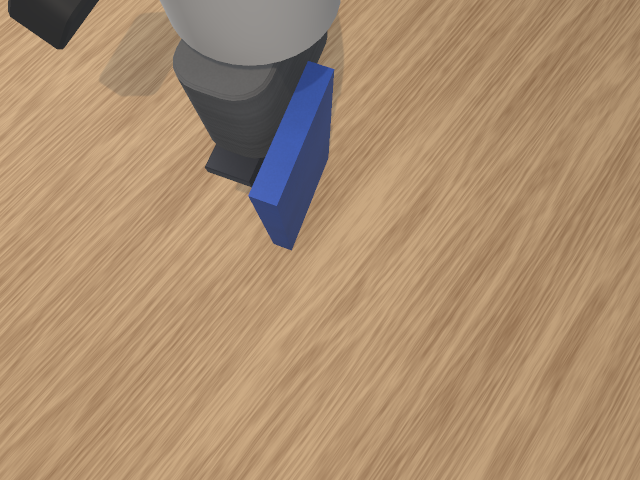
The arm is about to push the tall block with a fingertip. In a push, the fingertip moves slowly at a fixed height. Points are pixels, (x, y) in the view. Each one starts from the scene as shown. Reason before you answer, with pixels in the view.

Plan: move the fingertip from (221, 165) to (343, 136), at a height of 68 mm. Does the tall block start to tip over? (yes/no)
Center of mass: (298, 172)
The push is 68 mm up, and the edge of the base is 7 mm past the center of mass.
Tipping takes table friction over about 0.1, and most tables have more.
Answer: yes

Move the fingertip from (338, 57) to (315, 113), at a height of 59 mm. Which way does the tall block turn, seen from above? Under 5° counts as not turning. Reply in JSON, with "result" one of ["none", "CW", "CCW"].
Center of mass: (298, 172)
The line of the push goes through the center of mass.
That leaves almost no lever to turn it.
Answer: {"result": "none"}

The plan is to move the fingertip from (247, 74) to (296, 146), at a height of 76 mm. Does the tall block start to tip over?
Center of mass: (298, 172)
The push is 76 mm up, and the edge of the base is 7 mm past the center of mass.
Tipping takes table friction over about 0.1, and most tables have more.
Answer: Yes.
